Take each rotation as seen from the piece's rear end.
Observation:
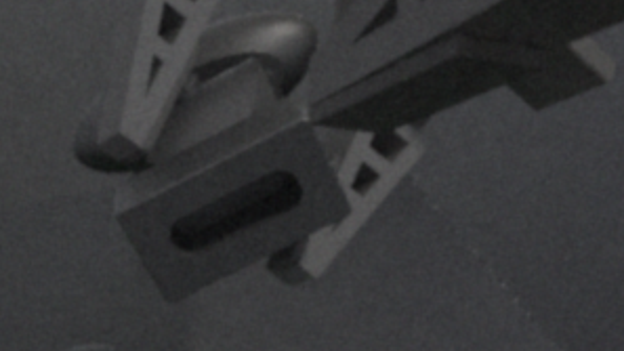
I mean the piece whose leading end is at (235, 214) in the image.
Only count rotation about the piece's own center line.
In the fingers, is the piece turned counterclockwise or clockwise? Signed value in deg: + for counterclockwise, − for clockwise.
24

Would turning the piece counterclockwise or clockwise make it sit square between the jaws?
Clockwise
